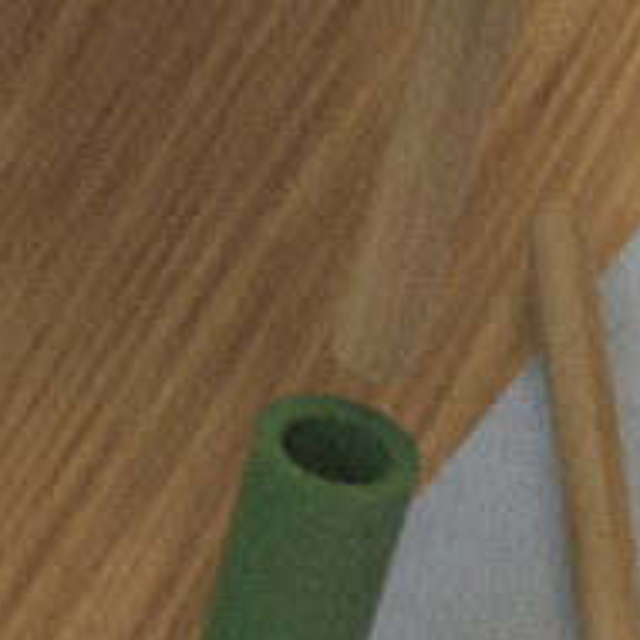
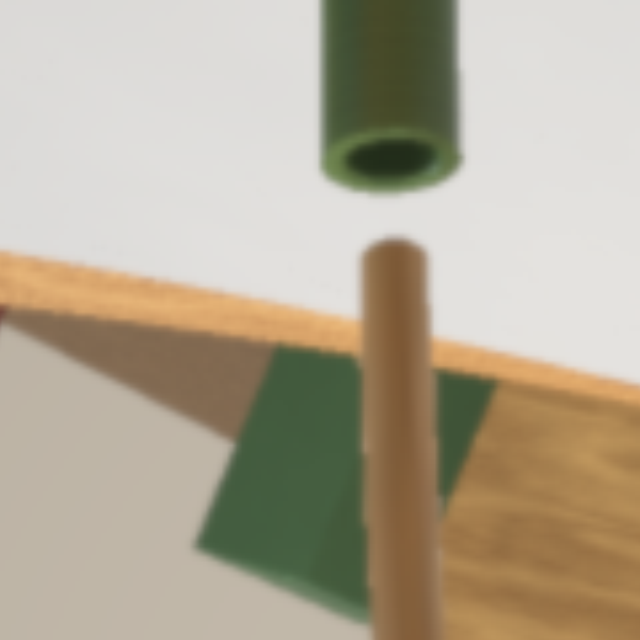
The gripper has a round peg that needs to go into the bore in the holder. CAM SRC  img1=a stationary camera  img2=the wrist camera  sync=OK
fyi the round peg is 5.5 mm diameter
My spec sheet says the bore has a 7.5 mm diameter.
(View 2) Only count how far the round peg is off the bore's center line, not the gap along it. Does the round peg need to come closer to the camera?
Yes.

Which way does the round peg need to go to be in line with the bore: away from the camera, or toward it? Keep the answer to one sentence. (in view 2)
It needs to go toward the camera.
